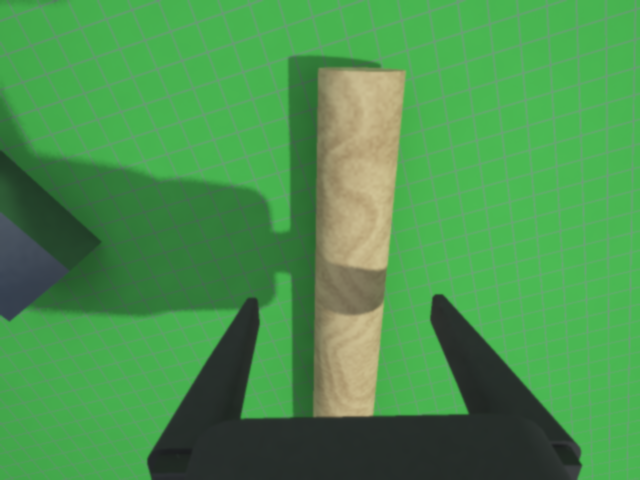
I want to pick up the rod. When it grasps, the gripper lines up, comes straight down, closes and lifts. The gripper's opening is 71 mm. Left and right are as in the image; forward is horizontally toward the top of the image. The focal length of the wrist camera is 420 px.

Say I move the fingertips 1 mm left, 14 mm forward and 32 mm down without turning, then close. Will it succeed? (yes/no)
yes

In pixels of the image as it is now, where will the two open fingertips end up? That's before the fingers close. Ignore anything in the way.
(264, 246) and (415, 243)
